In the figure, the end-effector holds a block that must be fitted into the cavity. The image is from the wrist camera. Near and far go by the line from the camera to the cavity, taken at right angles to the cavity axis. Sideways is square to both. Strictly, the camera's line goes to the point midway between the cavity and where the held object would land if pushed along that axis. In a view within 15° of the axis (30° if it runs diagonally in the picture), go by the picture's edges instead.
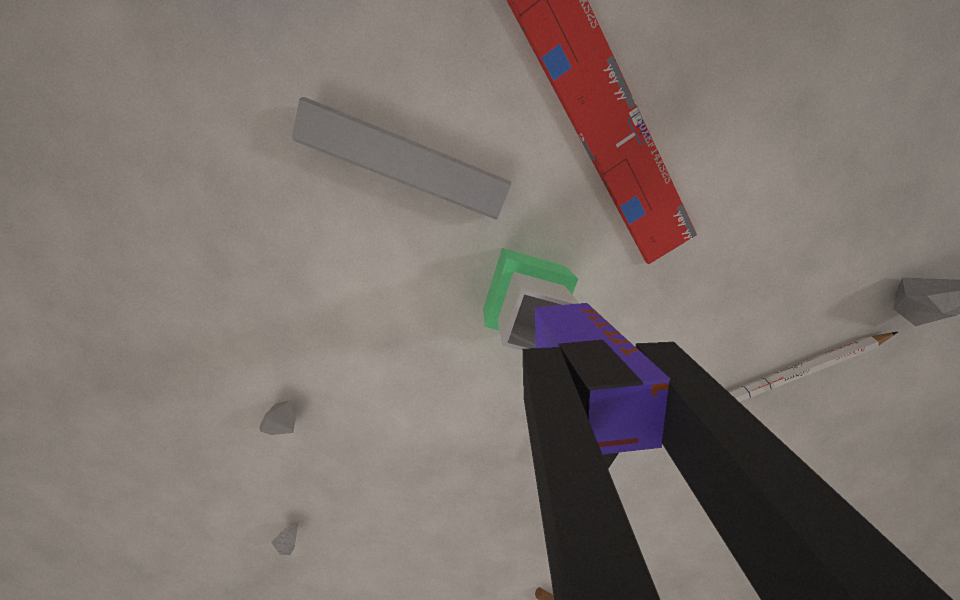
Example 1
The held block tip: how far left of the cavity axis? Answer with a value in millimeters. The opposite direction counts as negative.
-7.0
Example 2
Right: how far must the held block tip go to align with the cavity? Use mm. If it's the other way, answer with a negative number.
-7.0
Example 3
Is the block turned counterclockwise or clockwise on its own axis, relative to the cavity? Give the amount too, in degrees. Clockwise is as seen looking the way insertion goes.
Counterclockwise, 20.0°
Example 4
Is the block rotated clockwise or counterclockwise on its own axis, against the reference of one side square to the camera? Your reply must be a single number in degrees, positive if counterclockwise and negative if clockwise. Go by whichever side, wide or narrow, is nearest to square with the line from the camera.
-32.7
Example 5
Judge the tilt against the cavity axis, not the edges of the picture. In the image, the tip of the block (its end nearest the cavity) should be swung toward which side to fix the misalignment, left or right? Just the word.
right
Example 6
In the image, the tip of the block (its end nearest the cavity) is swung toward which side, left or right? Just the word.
left
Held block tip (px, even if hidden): [560, 328]
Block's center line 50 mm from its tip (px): [607, 393]
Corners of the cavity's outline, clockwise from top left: [524, 294], [576, 308], [557, 355], [507, 342]
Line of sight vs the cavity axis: 25.8°
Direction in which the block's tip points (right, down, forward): [-0.07, -0.32, 0.94]
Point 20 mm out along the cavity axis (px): [550, 345]
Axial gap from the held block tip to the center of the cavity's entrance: 7.2 mm
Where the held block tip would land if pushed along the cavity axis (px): [556, 322]
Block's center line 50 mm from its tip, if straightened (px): [599, 395]
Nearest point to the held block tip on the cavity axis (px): [544, 332]
